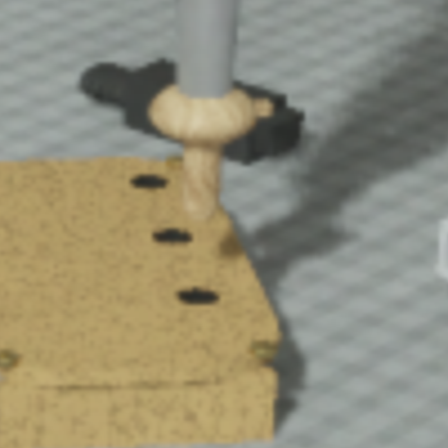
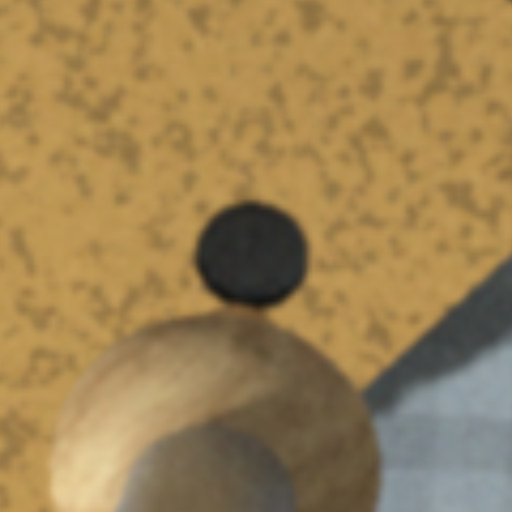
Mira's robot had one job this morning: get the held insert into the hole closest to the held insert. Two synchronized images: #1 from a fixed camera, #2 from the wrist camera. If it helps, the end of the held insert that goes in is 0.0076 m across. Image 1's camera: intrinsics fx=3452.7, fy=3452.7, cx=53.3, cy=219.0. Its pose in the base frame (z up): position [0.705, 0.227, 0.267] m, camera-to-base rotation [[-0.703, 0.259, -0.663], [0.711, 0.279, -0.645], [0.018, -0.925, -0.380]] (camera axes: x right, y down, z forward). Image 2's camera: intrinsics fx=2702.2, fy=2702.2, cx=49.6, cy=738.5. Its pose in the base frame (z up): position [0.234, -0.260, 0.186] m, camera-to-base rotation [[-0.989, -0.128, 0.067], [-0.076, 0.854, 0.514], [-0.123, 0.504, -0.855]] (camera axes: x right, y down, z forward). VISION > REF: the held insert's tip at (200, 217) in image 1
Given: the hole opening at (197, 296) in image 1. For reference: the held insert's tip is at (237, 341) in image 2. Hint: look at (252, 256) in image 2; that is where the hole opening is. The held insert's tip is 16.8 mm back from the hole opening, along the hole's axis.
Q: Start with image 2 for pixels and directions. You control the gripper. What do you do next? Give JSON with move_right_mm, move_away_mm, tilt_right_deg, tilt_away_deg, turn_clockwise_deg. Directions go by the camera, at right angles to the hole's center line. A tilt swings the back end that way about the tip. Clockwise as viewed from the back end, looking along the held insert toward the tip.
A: {"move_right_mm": 0.0, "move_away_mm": 0.0, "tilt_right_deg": 0, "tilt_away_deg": 0, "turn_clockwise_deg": 0}
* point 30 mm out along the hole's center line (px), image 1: (202, 154)
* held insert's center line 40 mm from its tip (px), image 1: (206, 23)
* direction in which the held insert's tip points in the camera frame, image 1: [-0.01, 0.93, 0.38]
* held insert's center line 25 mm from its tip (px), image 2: (211, 494)
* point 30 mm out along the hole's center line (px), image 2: (225, 418)
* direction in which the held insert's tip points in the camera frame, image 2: [0.12, -0.50, 0.86]
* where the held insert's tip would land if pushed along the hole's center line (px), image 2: (251, 256)
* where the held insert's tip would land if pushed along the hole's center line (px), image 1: (197, 296)
